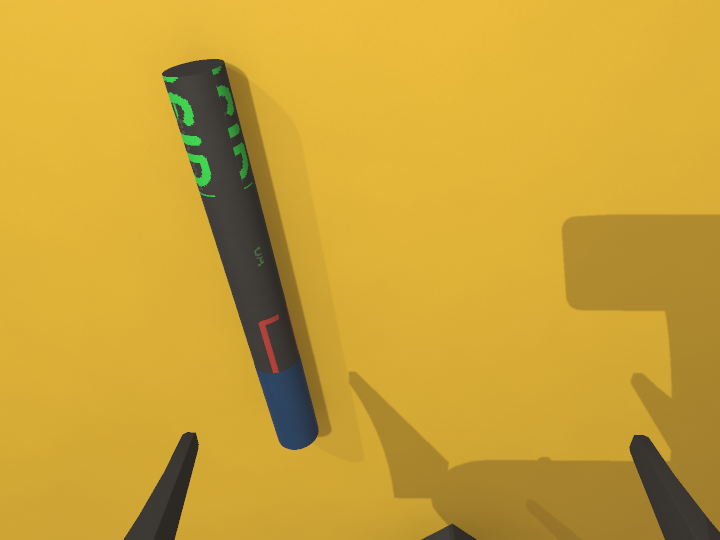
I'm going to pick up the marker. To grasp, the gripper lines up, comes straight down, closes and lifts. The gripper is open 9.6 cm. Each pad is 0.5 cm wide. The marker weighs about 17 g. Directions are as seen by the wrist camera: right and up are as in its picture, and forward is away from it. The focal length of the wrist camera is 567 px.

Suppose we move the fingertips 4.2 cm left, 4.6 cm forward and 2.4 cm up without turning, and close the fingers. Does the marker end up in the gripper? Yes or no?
No

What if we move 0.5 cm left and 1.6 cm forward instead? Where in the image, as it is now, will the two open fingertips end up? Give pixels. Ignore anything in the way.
(197, 419) and (582, 421)

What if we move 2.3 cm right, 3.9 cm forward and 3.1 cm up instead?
(315, 293) and (648, 294)

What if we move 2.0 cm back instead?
(166, 470) and (683, 473)

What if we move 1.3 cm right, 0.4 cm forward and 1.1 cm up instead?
(258, 385) and (681, 387)

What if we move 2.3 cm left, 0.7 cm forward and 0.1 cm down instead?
(106, 433) and (517, 436)
